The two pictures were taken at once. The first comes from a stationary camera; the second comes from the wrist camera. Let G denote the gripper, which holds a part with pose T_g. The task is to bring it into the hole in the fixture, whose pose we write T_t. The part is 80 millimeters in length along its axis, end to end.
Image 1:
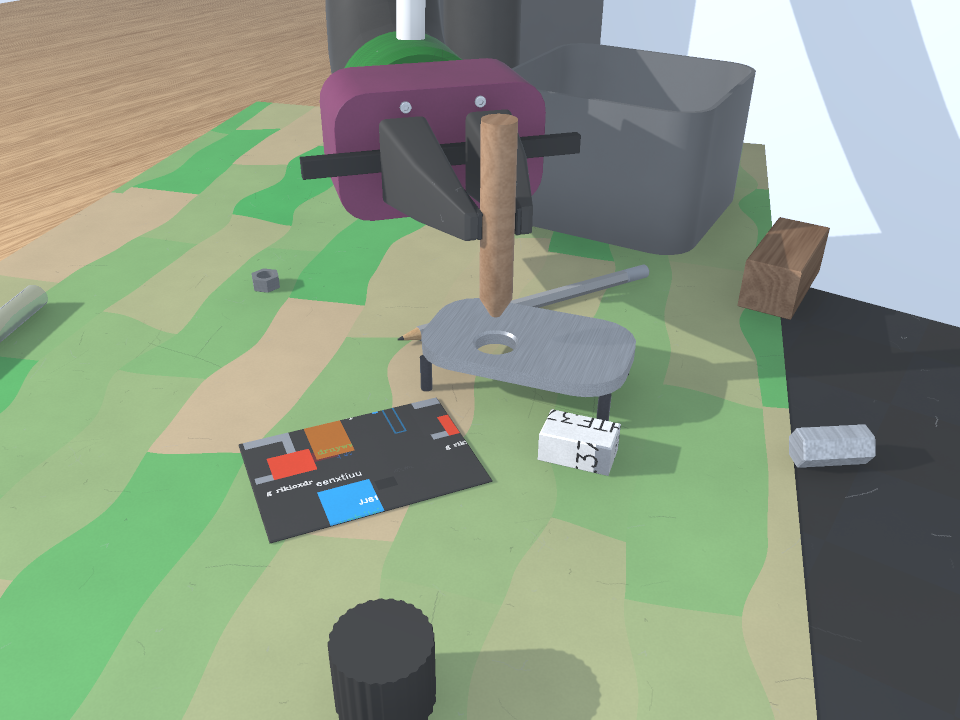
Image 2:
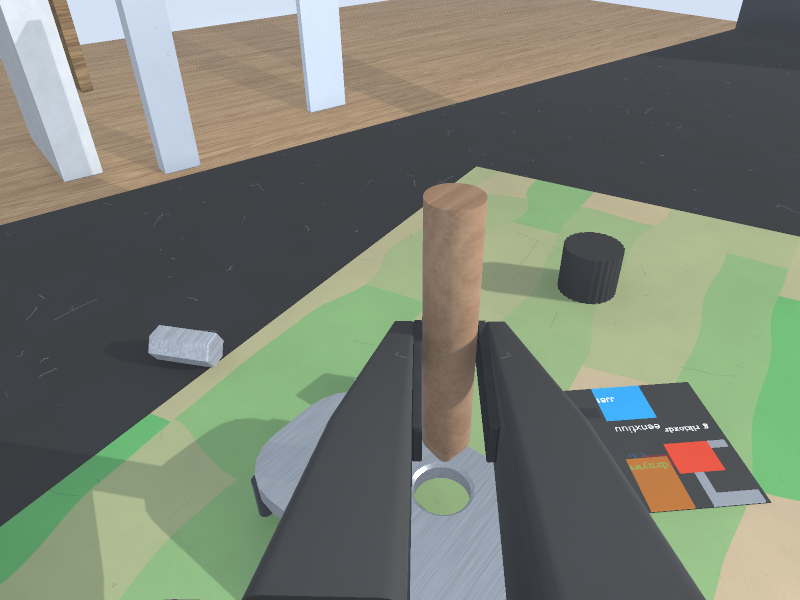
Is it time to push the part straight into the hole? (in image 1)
Yes. It's lined up and straight, so slide it straight in.
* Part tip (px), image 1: (495, 314)
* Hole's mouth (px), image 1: (495, 342)
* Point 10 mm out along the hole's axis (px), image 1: (496, 321)
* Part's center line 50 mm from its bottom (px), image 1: (497, 198)
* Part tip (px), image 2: (444, 455)
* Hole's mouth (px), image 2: (442, 487)
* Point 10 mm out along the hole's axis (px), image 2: (442, 465)
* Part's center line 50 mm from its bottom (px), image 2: (450, 313)
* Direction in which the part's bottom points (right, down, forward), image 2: [0.02, 0.82, 0.57]
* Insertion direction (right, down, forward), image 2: [0.02, 0.82, 0.57]
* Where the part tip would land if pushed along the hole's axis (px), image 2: (443, 486)
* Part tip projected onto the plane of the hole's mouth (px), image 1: (495, 343)
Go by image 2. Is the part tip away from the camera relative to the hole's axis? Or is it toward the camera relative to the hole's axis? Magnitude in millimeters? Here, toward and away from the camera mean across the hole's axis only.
Away, 0.6 mm
